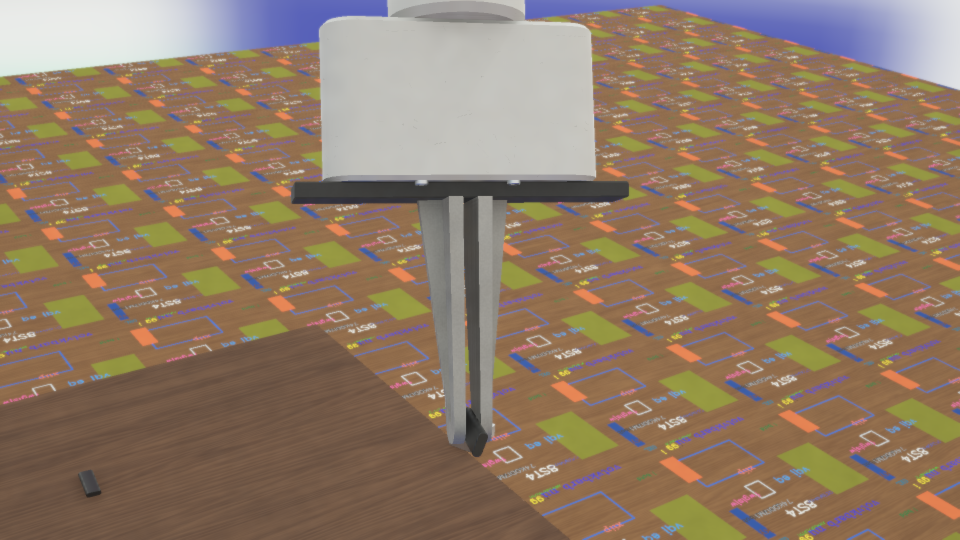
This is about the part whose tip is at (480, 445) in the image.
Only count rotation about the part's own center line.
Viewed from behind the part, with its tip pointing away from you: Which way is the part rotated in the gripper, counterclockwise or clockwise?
counterclockwise

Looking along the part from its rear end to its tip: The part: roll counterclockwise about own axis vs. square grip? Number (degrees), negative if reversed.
18

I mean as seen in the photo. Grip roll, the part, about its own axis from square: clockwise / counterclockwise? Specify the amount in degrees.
clockwise, 18 degrees

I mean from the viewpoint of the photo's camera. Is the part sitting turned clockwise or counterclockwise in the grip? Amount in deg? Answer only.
clockwise, 18 degrees
